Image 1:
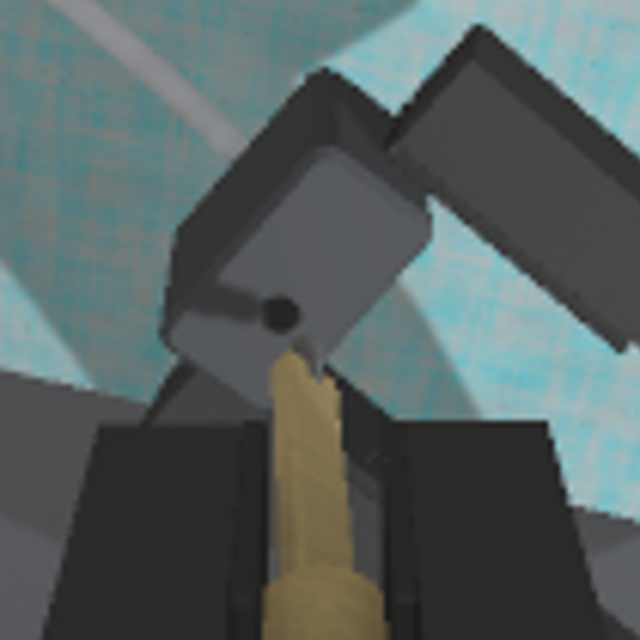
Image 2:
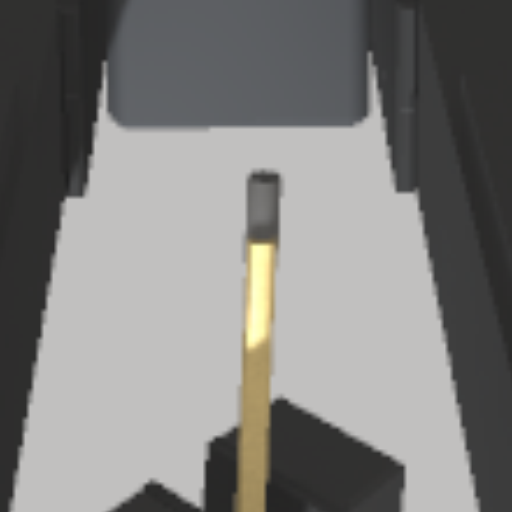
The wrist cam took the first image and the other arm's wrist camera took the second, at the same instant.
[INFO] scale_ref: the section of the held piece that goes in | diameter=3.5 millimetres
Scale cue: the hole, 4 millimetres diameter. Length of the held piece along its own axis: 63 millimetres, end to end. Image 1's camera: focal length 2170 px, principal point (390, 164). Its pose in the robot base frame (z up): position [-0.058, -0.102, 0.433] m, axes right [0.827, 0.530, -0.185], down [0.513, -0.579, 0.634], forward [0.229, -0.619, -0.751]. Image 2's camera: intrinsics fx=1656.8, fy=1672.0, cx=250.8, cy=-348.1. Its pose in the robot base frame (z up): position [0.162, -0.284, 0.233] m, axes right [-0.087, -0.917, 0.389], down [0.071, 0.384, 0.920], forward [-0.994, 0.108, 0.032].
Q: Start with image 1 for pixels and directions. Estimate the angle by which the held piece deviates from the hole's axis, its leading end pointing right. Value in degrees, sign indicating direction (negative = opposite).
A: -2
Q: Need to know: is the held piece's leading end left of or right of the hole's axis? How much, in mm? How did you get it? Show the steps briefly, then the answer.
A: Leading end at (302, 352), hole at (279, 315)
Gap along the axis ≈ 6.6 mm
Pushed straight in, it lands at (302, 322)
Its miss has a component of 23.3 px right
Scale that way ≈ 10.16 px/mm
Offset = 23.3 / 10.16 = 2.3 mm
=> Right, 2.3 mm
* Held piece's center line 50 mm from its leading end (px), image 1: (321, 628)
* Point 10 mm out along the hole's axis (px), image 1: (277, 360)
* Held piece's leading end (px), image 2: (264, 176)
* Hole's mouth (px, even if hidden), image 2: (271, 107)
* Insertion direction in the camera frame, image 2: [-0.01, -1.00, -0.07]
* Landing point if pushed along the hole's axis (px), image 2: (264, 115)
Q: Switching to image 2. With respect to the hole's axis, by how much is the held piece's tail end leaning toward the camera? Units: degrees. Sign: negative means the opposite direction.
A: 0
